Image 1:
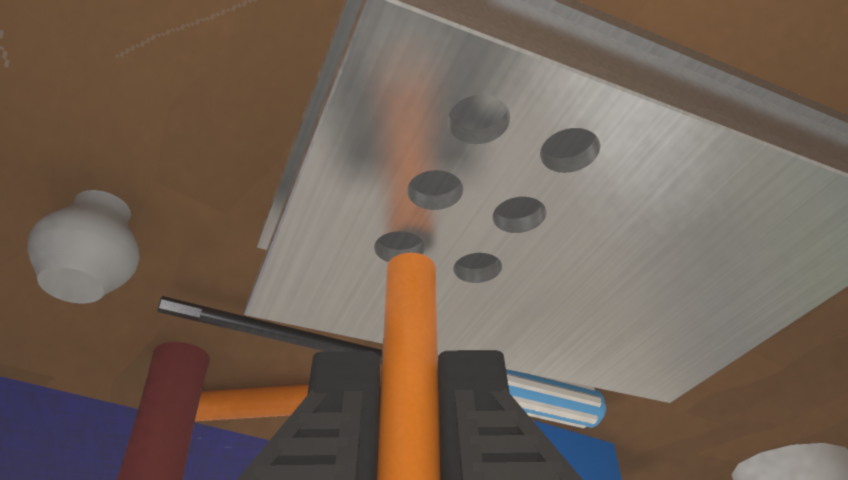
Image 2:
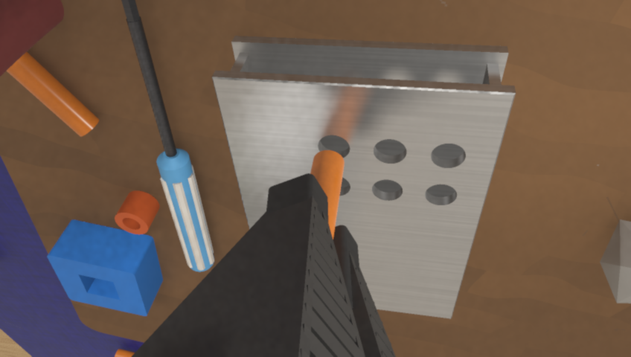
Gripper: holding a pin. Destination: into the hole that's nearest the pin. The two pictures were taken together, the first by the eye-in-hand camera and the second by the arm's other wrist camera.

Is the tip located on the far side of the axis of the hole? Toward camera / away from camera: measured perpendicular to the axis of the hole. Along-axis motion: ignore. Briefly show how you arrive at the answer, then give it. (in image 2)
Image 2: tip at x=328, y=162, hole at x=333, y=147
Image 1: tip at x=411, y=269, hole at x=399, y=248
Let g be the gap along the axis, d the offset away from image 2's camera, and s the offset to the right in image 2
s ≈ -0.5 mm
In image 2 it looks 4.5 mm out along the axis: 0.68 g + 0.73 d = 4.5
In image 1 it looks 2.2 mm across the axis (right is positive): 0.84 d + 0.54 s = 2.2
Solving: g = 3.5 mm, d = 2.9 mm
Final answer: Yes
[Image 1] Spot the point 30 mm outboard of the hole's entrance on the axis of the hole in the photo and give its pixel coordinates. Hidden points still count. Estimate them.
x=398, y=394
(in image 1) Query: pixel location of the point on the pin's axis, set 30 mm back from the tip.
x=409, y=416
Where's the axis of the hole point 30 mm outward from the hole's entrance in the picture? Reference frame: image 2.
x=316, y=226
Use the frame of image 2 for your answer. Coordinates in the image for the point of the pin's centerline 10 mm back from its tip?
x=324, y=185
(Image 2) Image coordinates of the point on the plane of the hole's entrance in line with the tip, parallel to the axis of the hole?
x=330, y=154
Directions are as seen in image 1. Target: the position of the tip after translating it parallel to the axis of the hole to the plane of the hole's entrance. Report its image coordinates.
x=411, y=255
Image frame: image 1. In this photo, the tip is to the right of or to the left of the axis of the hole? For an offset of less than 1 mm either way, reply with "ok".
Right
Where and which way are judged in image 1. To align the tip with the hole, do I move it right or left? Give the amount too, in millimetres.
Left, 2.2 mm
